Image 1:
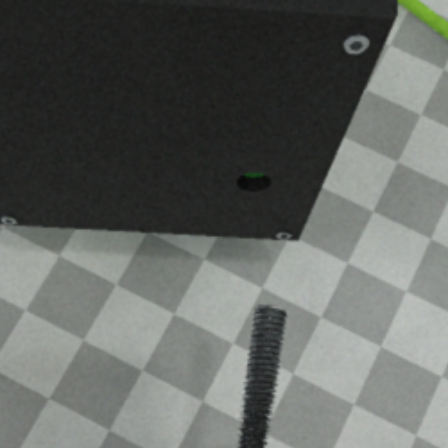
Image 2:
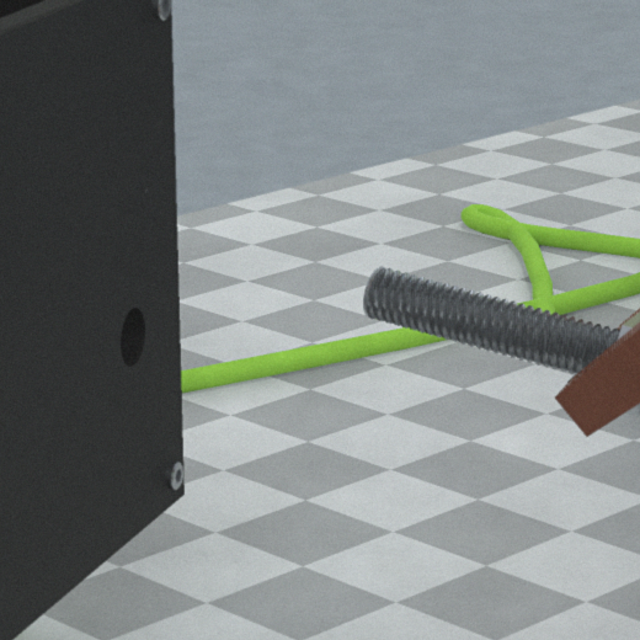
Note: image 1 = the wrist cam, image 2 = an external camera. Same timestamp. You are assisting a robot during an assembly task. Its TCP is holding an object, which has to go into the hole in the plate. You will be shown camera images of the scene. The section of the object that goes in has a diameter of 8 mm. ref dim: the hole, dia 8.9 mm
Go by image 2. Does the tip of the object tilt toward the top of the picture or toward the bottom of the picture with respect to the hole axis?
up

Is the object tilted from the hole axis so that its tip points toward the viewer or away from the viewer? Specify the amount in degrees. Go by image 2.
away, 3°
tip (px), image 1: (271, 308)
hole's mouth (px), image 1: (253, 182)
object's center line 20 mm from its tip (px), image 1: (258, 396)
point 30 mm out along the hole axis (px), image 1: (250, 293)
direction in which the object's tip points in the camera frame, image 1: [0.15, -0.98, 0.10]
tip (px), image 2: (374, 291)
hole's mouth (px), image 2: (133, 337)
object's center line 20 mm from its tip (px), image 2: (500, 326)
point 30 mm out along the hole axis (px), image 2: (320, 357)
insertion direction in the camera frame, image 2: [-0.93, -0.10, 0.36]
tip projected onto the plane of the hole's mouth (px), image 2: (141, 268)
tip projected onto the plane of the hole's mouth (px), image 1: (273, 161)

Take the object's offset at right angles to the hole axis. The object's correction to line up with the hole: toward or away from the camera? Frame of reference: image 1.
Away
